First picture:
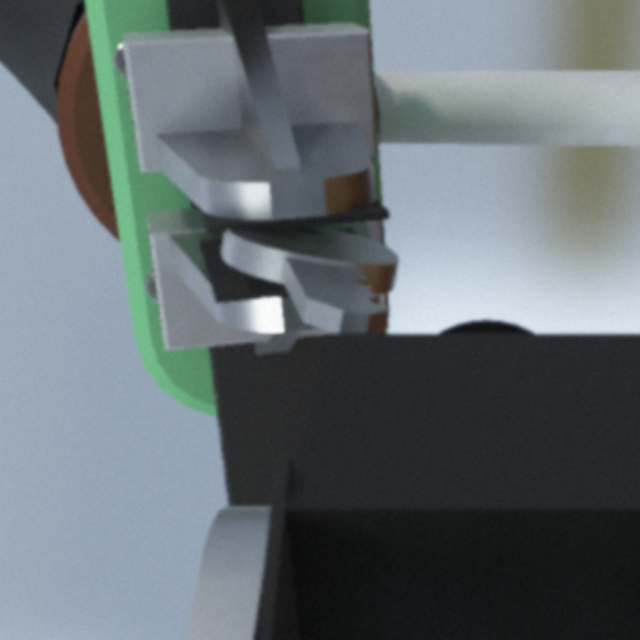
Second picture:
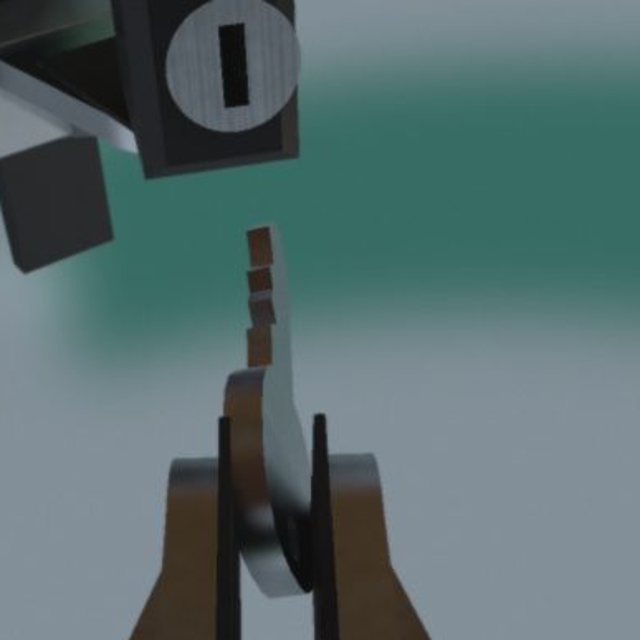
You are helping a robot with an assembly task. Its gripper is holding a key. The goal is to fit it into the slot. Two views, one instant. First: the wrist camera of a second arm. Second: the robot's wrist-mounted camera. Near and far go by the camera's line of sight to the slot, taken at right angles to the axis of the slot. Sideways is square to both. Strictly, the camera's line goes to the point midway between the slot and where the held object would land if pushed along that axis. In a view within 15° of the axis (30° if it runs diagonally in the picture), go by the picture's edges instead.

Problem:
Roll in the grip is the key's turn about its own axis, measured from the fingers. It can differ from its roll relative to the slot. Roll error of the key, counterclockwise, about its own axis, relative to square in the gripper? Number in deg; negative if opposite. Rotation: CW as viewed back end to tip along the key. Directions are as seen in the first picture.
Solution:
14
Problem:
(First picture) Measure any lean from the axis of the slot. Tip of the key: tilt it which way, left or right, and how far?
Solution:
14° to the left
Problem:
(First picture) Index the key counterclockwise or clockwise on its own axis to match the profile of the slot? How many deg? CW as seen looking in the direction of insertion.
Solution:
14° clockwise
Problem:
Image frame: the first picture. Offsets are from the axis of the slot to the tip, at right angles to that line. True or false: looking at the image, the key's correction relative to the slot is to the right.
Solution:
True
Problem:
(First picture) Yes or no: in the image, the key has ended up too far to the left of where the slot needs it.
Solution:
Yes
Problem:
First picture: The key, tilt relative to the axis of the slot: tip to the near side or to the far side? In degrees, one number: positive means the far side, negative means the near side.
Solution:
-13
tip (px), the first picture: (354, 324)
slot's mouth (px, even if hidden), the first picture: (487, 395)
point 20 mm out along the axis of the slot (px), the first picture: (490, 293)
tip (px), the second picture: (266, 231)
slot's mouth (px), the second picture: (234, 66)
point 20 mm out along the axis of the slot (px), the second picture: (272, 150)
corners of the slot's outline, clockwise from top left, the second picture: (217, 25), (244, 22), (249, 104), (224, 108)
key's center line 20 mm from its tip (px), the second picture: (270, 387)
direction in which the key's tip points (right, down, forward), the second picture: [-0.01, -0.84, 0.54]
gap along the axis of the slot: 12.8 mm
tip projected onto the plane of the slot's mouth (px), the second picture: (244, 175)
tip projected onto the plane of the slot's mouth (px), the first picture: (339, 392)
